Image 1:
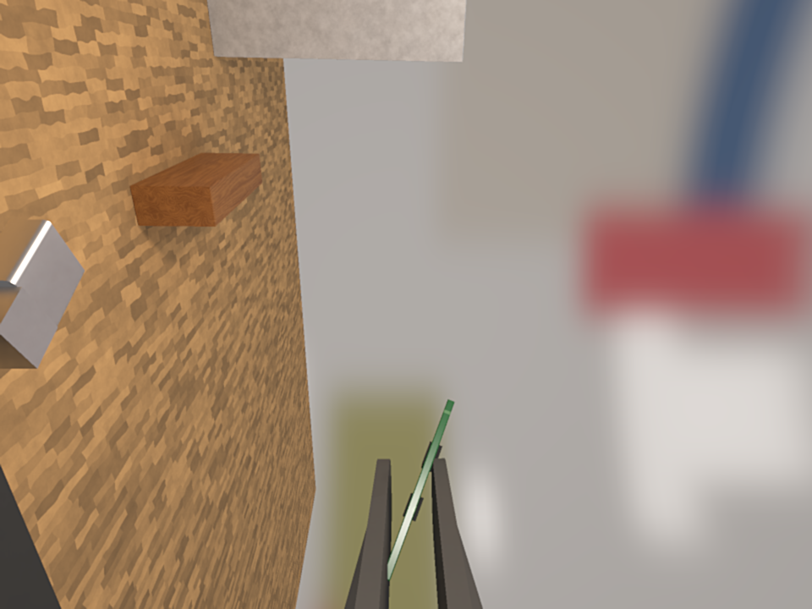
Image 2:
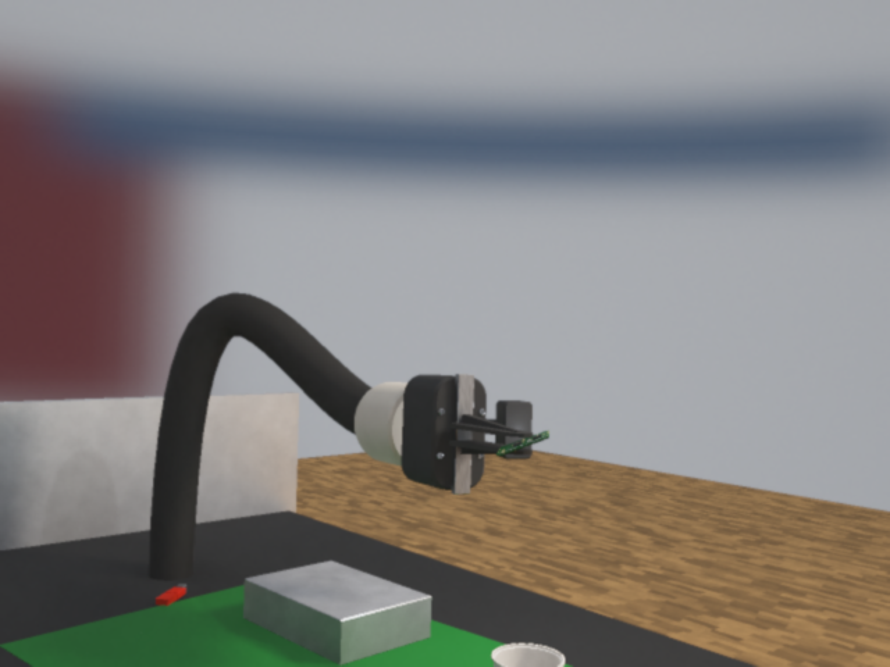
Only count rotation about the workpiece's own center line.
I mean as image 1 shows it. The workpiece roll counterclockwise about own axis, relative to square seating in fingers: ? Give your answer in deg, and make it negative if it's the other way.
-22.4
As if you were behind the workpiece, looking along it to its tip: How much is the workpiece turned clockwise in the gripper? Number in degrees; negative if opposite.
22.4
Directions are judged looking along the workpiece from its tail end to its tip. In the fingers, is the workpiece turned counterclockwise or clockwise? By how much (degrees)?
Clockwise, 22.4°
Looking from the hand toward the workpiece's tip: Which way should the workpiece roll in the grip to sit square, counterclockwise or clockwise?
Counterclockwise
